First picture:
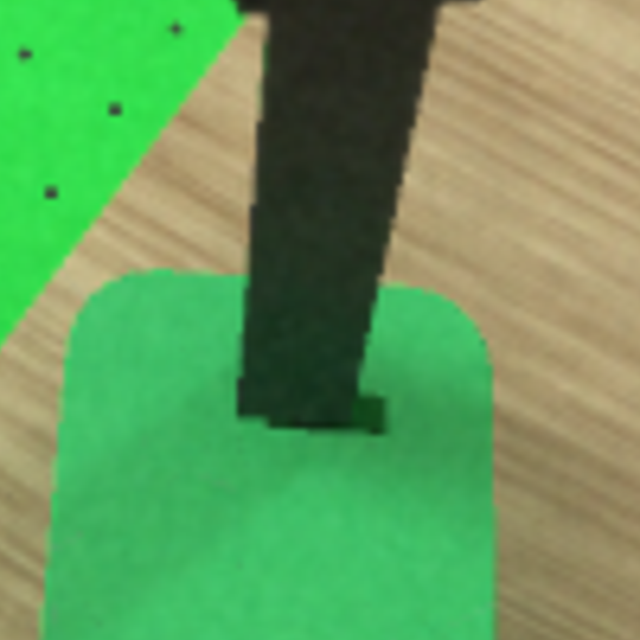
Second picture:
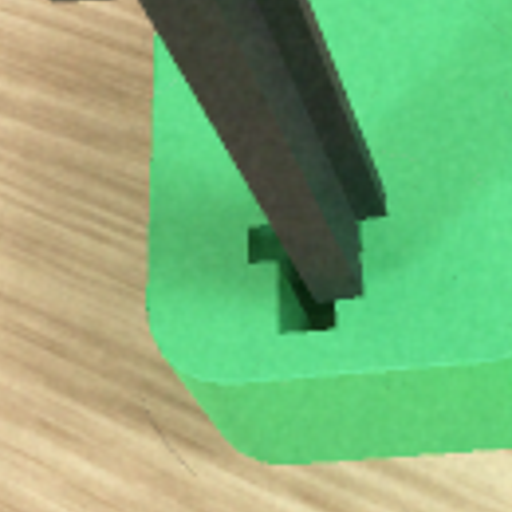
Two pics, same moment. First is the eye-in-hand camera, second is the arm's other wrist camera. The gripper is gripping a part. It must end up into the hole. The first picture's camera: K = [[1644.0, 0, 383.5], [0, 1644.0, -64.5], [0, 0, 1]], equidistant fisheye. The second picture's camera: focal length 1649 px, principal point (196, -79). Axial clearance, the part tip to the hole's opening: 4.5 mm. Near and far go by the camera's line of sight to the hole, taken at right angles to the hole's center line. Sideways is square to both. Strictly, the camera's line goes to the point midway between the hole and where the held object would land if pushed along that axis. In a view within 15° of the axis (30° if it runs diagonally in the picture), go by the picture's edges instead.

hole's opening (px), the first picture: (328, 375)
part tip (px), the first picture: (292, 370)
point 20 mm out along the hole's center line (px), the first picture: (345, 316)
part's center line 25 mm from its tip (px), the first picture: (306, 271)
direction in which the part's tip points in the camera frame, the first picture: [-0.11, 0.64, 0.76]
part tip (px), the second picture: (335, 246)
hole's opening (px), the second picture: (305, 275)
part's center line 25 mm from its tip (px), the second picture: (296, 169)
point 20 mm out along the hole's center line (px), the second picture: (269, 203)
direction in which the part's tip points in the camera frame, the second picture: [0.24, 0.50, 0.83]
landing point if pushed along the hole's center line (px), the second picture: (342, 261)
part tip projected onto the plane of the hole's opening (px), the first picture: (290, 382)

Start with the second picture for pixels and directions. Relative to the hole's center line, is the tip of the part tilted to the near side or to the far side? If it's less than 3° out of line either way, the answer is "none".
far side

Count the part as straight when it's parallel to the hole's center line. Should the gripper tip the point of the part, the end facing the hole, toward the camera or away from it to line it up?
Toward the camera

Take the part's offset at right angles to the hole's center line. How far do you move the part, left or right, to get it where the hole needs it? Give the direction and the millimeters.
4.8 mm left

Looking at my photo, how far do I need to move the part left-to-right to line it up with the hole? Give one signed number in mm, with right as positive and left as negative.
-4.8 mm

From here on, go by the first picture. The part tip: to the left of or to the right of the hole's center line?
left

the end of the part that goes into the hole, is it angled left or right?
right

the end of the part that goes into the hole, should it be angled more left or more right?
left
